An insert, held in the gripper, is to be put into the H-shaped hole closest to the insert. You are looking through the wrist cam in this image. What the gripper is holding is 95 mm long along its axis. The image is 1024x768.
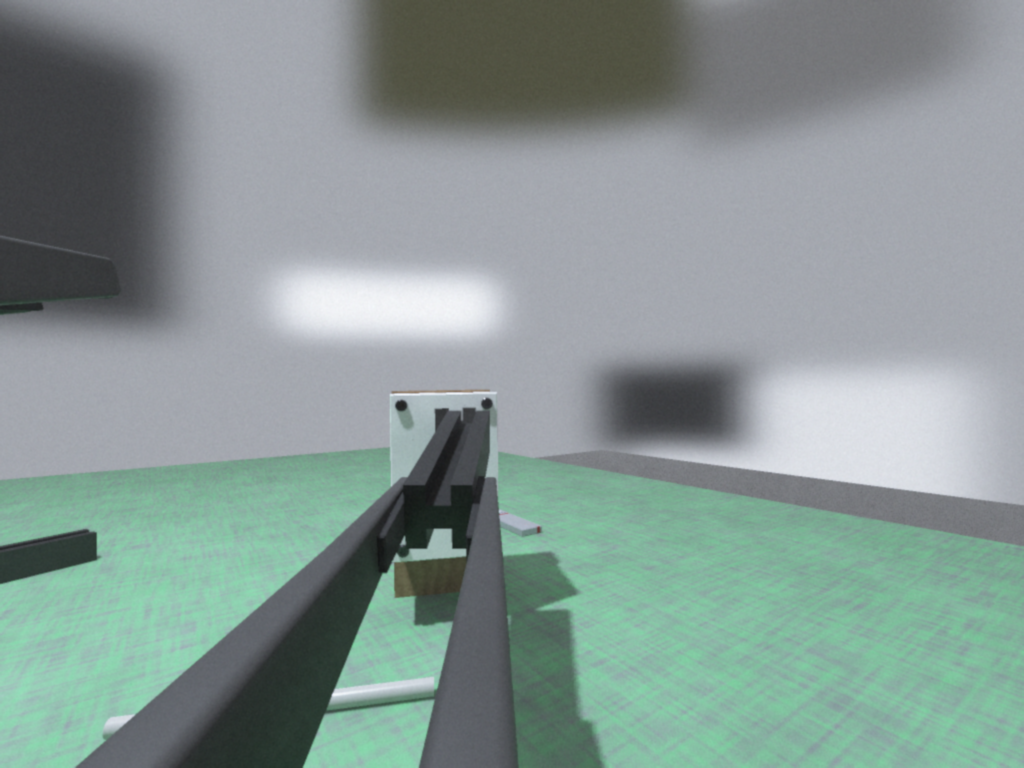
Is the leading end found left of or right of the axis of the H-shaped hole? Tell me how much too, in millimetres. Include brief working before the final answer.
Leading end at [469, 430], H-shaped hole at [455, 428]
Gap along the axis ≈ 8.9 mm
Pushed straight in, it lands at [467, 429]
Its miss has a component of 11.8 px right
Scale that way ≈ 1.97 px/mm
Offset = 11.8 / 1.97 = 6.0 mm
So: 6.0 mm right
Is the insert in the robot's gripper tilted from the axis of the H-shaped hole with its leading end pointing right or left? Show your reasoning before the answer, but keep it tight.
Leading end at [469, 430]
50 mm back along its center line: [457, 465]
If it were straight, that would be at [481, 440]
The difference has a component of 23.7 px left
At about 2.58 px/mm, that's 23.7 / 2.58 = 9.2 mm
Its tail end leans asin(9.2 / 50) = 11° that way, so its leading end points right
So: Right
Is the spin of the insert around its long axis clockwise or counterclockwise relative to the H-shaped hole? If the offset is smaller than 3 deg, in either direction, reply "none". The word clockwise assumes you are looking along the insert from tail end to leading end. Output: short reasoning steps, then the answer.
Across its leading end, its midline runs from [448, 430] to [490, 430]
Matched to the H-shaped hole, that would run from [448, 430] to [490, 430]
So it's rolled about 0°
So: none
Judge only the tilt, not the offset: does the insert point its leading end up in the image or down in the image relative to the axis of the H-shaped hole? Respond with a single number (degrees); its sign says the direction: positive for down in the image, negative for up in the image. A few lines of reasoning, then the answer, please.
Leading end at [469, 430]
50 mm back along its center line: [457, 465]
If it were straight, that would be at [481, 440]
The difference has a component of 24.5 px down in the image
At about 2.58 px/mm, that's 24.5 / 2.58 = 9.5 mm
Its tail end leans asin(9.5 / 50) = 11° that way, so its leading end points up in the image
So: -11
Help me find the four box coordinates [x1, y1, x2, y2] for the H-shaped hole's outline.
[434, 407, 476, 449]
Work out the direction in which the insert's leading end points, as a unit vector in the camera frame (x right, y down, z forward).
[0.00, -0.17, 0.99]
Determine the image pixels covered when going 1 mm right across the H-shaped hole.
2.0
